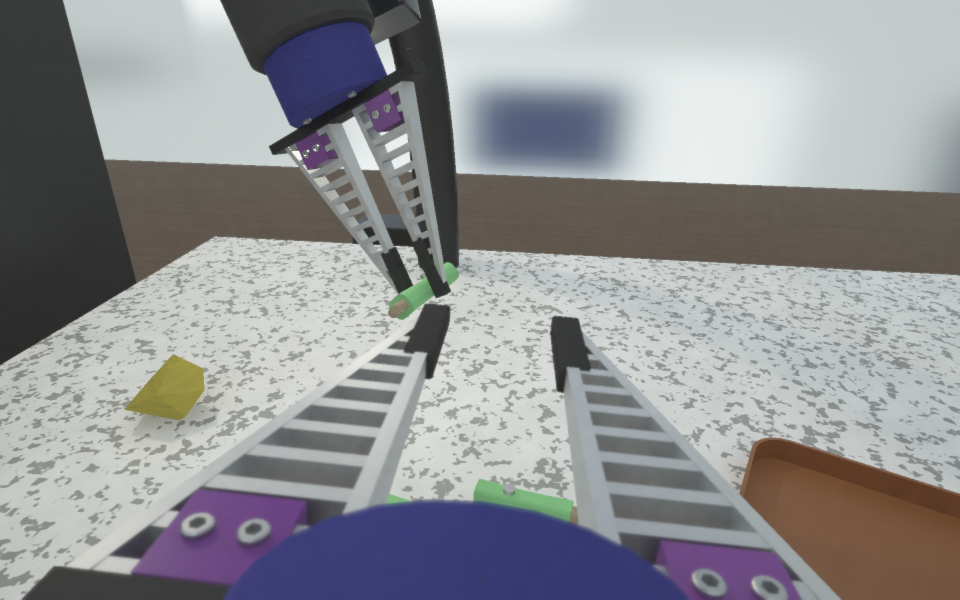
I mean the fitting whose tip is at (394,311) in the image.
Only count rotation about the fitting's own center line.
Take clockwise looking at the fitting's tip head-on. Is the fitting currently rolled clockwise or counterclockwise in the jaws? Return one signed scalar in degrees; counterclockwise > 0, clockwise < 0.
18
